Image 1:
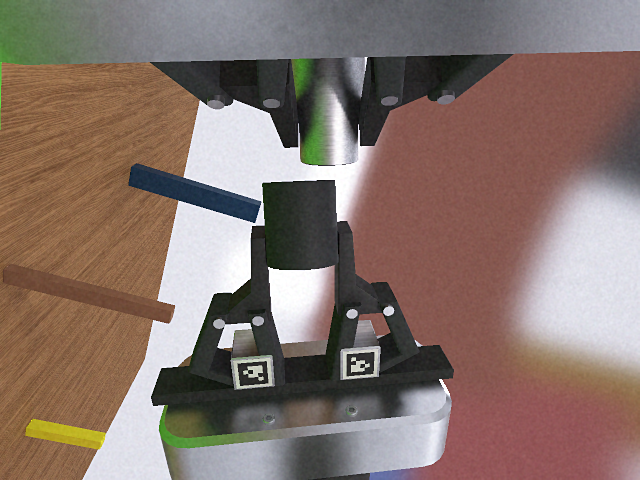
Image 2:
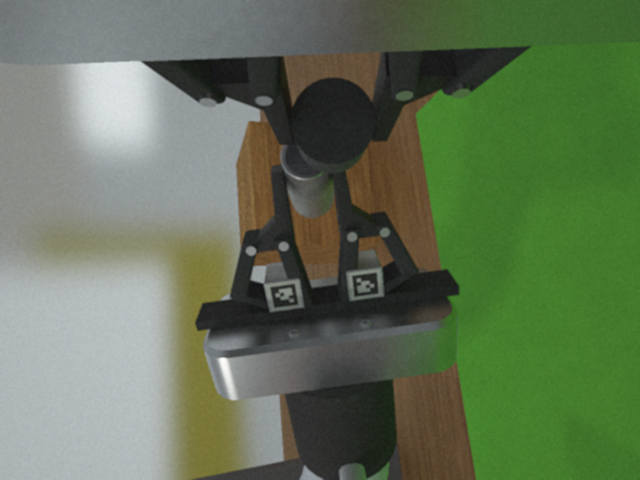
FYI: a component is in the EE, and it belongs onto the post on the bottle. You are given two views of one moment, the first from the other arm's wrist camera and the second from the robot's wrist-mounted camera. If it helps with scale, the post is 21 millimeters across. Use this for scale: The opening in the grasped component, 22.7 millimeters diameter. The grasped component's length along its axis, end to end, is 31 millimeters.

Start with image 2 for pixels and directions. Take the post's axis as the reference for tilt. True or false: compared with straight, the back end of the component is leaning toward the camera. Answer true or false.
true
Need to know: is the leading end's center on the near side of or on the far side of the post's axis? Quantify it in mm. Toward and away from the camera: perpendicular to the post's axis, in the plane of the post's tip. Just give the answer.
far side, 3.0 mm
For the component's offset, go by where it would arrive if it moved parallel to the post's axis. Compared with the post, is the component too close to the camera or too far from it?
Too far
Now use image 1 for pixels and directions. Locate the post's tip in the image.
[329, 160]
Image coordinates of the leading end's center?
[298, 181]
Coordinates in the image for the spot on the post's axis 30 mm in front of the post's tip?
[330, 238]
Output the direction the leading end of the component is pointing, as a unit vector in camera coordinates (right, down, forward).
[-0.04, -0.99, -0.14]
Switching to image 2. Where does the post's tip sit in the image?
[305, 155]
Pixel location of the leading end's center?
[332, 138]
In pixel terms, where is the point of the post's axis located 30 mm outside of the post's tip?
[300, 123]
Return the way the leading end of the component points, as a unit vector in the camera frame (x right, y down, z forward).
[0.02, -0.07, 1.00]
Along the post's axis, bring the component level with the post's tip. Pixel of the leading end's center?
[331, 146]
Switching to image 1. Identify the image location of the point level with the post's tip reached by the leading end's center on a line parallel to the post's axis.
[298, 160]
